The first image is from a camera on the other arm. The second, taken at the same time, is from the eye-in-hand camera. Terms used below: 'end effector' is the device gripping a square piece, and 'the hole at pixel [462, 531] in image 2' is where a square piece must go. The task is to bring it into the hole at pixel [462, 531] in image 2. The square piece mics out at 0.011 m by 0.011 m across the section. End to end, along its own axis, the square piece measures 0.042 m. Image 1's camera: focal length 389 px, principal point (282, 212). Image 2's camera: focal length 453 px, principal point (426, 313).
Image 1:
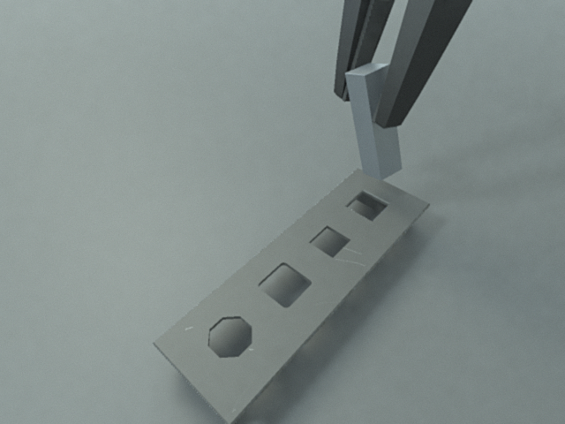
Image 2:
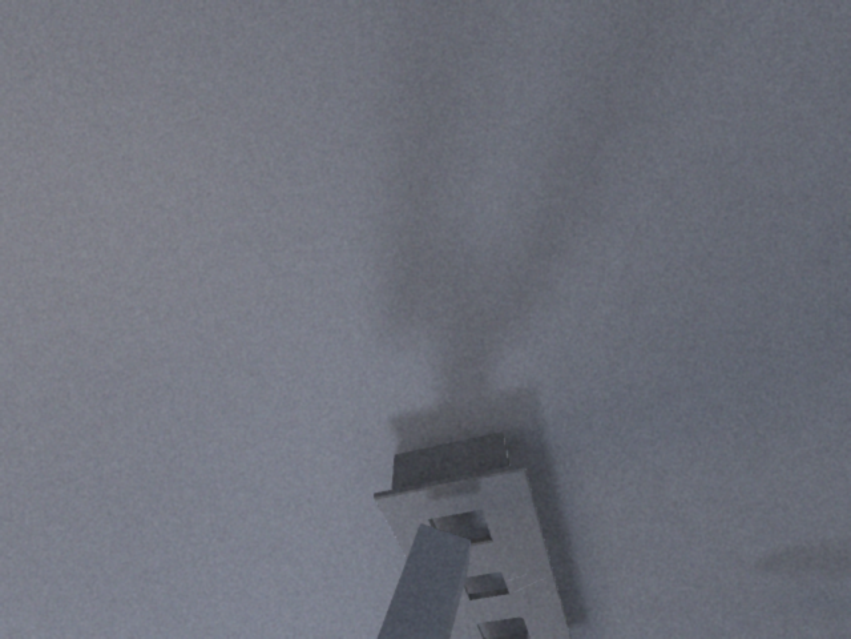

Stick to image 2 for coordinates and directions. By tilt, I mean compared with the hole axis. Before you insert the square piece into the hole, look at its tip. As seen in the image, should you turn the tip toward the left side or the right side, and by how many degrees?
The left side, 19 degrees
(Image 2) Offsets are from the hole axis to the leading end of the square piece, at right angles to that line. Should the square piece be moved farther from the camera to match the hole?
Yes
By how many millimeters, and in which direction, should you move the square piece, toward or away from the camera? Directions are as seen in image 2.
10.2 mm away from the camera
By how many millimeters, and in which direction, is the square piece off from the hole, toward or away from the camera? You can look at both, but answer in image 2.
10.2 mm toward the camera
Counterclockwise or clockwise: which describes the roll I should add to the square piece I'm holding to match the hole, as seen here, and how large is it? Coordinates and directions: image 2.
Counterclockwise, 17°.
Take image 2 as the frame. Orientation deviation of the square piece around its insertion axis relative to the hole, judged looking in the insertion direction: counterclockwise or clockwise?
clockwise
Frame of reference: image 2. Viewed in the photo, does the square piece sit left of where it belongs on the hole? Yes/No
Yes
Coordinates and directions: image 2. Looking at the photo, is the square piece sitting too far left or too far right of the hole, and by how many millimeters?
Too far left, 4.0 mm
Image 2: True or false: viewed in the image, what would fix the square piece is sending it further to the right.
True
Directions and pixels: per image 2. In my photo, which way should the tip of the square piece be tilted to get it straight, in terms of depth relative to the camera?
Away from the camera
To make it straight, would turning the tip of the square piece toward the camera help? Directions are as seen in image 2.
No
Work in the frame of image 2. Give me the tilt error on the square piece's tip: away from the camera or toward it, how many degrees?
Toward the camera, 3°
